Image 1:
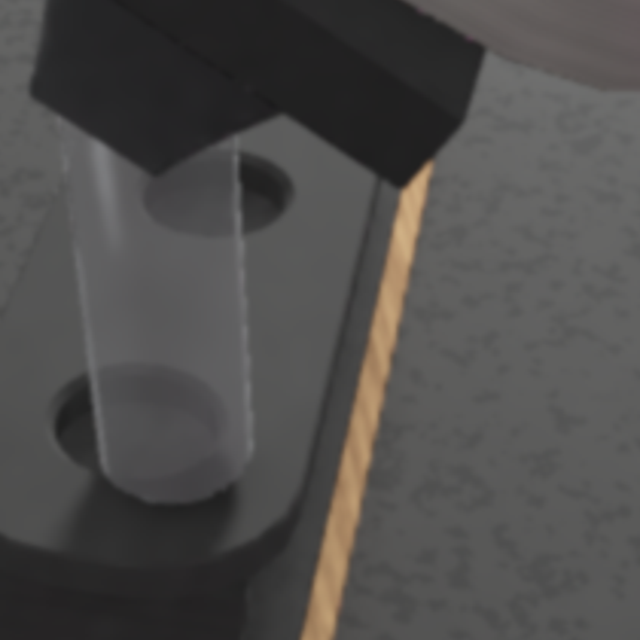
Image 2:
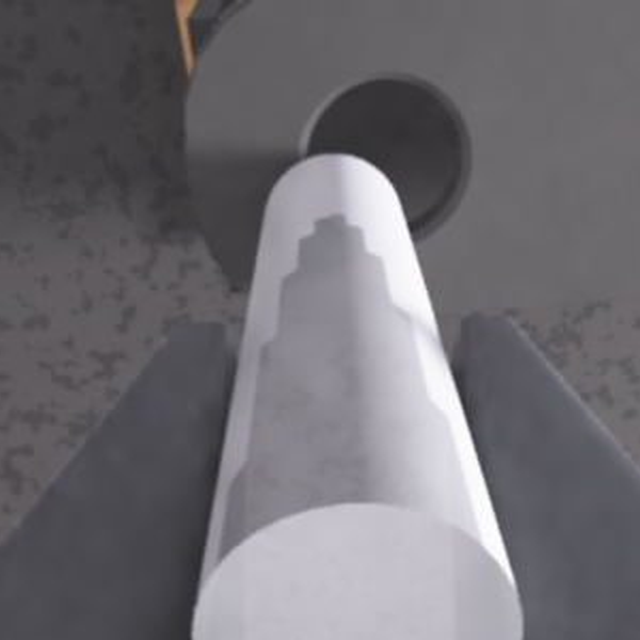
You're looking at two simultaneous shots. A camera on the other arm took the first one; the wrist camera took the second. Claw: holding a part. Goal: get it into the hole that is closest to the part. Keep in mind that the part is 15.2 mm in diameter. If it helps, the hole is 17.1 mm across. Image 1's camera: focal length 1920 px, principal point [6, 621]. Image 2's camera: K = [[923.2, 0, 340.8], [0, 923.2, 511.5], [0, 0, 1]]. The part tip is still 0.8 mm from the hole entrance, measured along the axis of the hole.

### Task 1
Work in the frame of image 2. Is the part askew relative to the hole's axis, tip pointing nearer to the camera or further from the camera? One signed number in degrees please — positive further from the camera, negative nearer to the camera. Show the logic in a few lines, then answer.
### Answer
Tip at [332, 223]
50 mm back along its center line: [345, 430]
If it were straight, that would be at [349, 488]
The difference has a component of 56.1 px nearer to the camera
At about 12.35 px/mm, that's 56.1 / 12.35 = 4.5 mm
Its rear end leans asin(4.5 / 50) = 5° that way, so its tip points further from the camera
=> 5
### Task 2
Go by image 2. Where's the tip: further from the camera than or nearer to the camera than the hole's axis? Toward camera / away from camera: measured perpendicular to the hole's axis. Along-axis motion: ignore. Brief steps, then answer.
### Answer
Image 2: tip at [332, 223], hole at [384, 166]
Image 1: tip at [176, 459], hole at [136, 419]
Let g be the gap along the axis, d the offset away from image 2's camera, and s the offset to the right in image 2
s ≈ -6.4 mm
In image 2 it looks 4.5 mm out along the axis: 0.3 g + 0.95 d + 0.1 s = 4.5
In image 1 it looks -4.0 mm out along the axis: 0.77 g - 0.1 d + 0.63 s = -4.0
Solving: g = 0.7 mm, d = 5.2 mm
=> further
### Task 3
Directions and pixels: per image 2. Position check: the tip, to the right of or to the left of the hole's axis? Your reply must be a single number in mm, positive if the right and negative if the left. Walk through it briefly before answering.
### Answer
Tip at [332, 223], hole at [384, 166]
Gap along the axis ≈ 0.8 mm
Pushed straight in, it lands at [332, 221]
Its miss has a component of 58.6 px to the left
Scale that way ≈ 9.1 px/mm
Offset = 58.6 / 9.1 = 6.4 mm
=> -6.4
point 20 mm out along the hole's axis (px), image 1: [137, 258]
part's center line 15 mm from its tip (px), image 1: [166, 337]
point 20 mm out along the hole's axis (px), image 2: [399, 234]
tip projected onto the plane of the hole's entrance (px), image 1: [176, 464]
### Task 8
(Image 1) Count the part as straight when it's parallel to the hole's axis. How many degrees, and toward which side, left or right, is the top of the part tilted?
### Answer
5 degrees, left
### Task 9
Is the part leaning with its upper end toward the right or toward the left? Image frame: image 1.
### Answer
Its upper end is leaning toward the left.
